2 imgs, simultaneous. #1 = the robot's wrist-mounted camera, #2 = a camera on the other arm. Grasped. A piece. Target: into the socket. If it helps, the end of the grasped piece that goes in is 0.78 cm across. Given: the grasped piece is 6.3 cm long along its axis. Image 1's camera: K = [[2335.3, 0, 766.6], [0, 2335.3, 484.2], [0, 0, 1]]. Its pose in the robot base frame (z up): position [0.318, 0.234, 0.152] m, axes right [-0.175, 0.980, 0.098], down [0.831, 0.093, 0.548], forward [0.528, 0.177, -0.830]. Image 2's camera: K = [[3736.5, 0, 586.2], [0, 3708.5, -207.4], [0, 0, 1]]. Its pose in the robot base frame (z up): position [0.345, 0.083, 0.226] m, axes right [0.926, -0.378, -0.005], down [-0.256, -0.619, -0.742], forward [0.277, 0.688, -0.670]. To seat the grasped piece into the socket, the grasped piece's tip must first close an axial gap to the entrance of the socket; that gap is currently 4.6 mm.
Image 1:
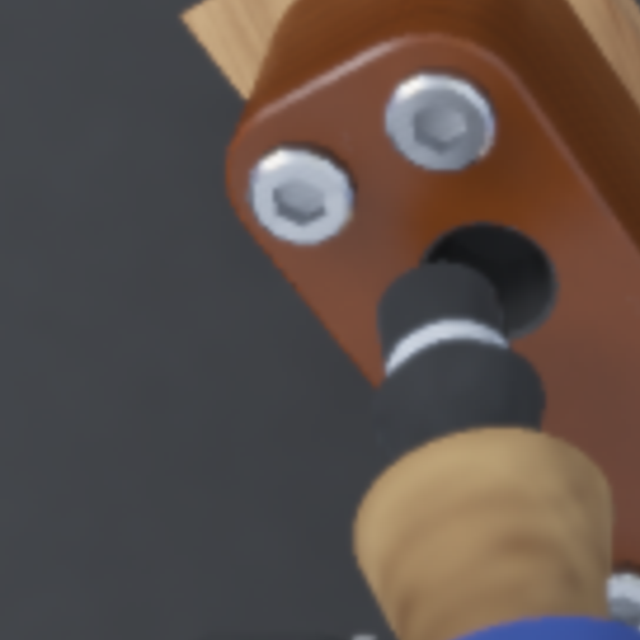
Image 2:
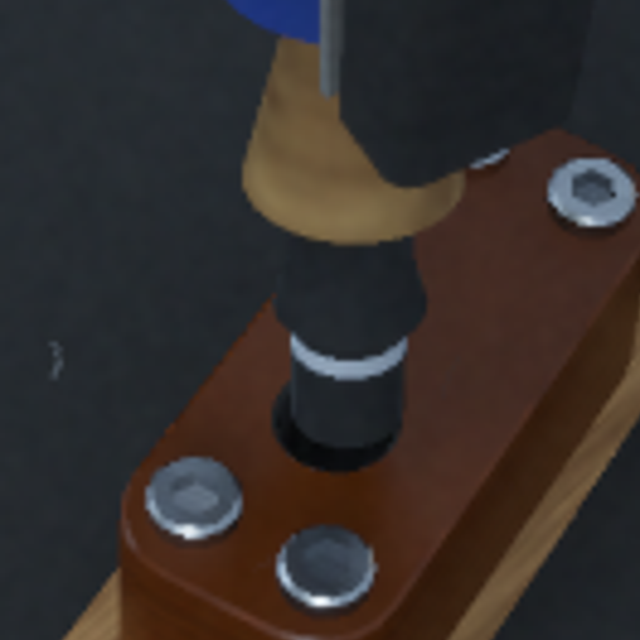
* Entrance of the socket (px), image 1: (487, 283)
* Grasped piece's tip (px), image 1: (437, 309)
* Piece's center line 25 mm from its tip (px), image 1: (498, 587)
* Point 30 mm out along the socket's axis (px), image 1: (432, 578)
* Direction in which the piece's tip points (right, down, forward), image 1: [-0.23, -0.66, 0.71]
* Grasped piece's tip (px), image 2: (347, 412)
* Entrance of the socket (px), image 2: (336, 418)
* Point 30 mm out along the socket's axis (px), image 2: (360, 148)
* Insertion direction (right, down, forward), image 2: [-0.10, 0.70, 0.71]
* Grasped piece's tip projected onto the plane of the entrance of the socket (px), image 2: (343, 451)
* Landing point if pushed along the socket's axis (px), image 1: (445, 270)
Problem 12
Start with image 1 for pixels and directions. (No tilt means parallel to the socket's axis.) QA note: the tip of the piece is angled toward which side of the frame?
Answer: Left
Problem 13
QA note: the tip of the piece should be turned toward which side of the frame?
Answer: Right
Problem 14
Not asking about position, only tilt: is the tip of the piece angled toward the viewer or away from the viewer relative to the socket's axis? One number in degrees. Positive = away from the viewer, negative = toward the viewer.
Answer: -2
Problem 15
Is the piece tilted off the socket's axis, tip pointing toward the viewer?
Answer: Yes
